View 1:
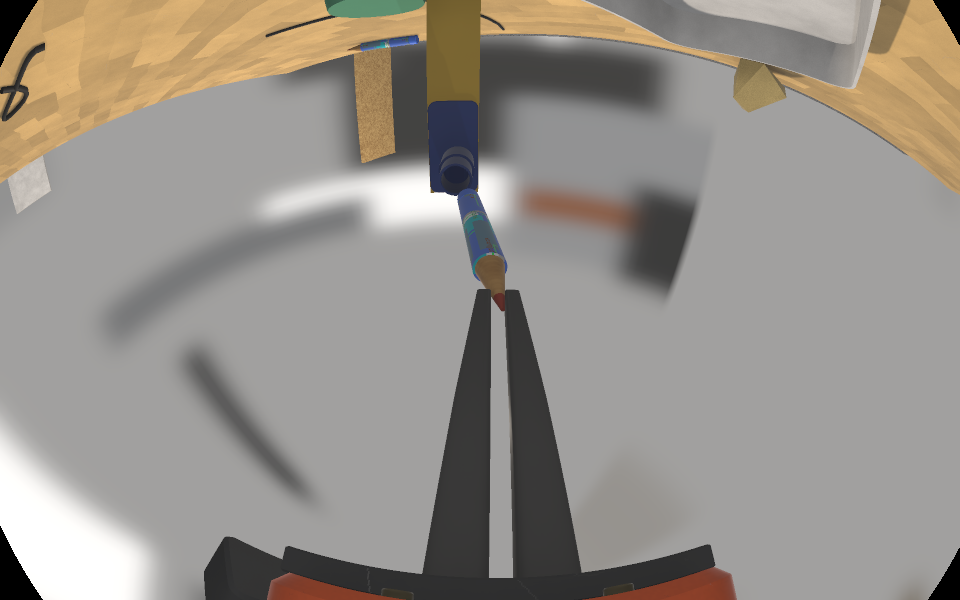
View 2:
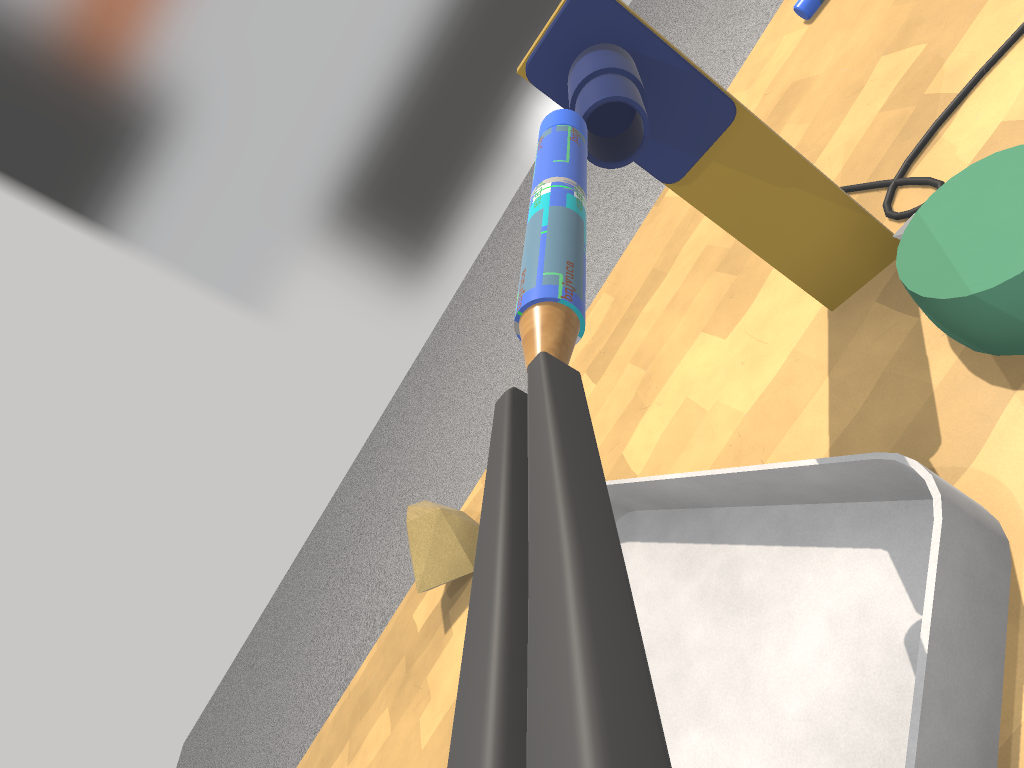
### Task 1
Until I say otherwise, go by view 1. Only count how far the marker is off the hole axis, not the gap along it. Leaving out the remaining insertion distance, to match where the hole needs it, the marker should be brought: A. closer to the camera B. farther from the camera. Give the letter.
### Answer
A

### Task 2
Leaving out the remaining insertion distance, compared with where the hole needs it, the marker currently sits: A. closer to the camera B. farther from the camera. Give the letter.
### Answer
B

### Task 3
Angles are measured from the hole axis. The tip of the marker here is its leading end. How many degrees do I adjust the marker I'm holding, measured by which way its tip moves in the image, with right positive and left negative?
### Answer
5°

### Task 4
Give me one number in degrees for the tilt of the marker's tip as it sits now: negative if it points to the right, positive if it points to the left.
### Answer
+5°

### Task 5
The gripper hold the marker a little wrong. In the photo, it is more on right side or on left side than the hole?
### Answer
Right side

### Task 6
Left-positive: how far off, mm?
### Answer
-9.8 mm

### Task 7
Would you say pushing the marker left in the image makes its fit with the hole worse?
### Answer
No
